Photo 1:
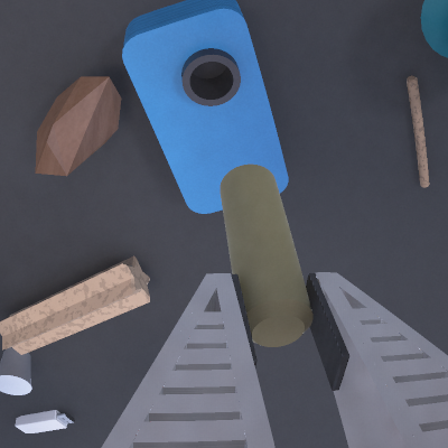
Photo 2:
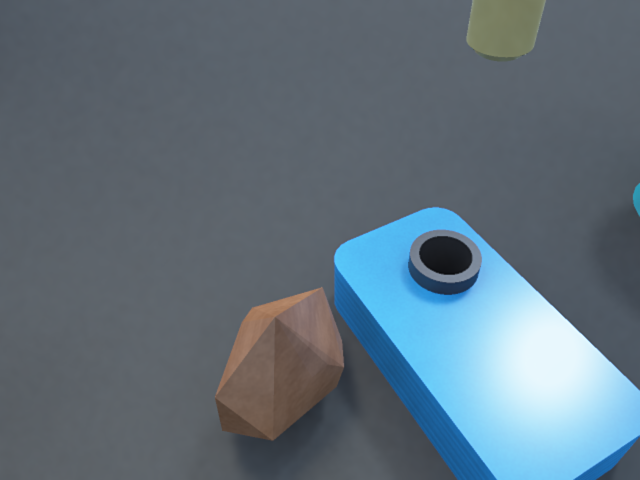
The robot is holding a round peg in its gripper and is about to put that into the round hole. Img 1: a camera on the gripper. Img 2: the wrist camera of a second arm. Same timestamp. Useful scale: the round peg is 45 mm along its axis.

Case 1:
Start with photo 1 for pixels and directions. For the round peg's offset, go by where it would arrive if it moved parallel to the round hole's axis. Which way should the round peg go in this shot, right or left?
It should go left.

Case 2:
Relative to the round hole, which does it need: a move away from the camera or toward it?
away
